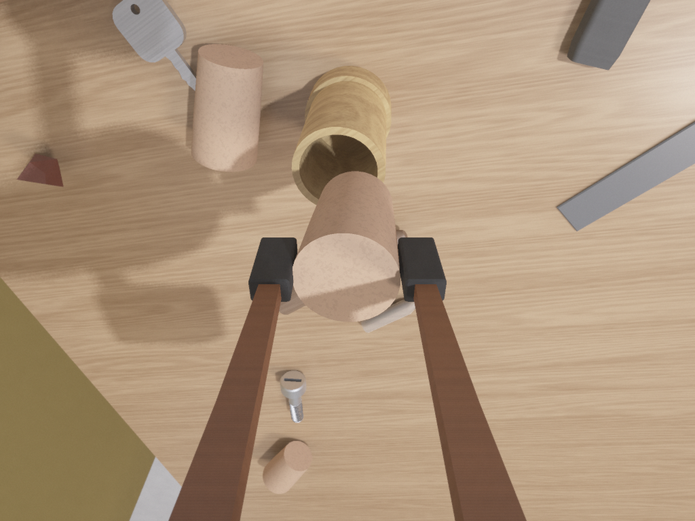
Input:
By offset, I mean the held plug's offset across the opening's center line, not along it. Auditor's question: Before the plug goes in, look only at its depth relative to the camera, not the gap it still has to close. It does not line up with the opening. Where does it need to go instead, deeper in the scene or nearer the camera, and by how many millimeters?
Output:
Nearer the camera, 7 mm
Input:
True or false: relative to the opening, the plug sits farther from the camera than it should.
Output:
True
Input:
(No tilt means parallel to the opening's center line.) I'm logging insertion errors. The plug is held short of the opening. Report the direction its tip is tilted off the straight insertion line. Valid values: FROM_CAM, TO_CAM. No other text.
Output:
FROM_CAM
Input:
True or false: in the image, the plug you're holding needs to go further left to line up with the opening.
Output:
True
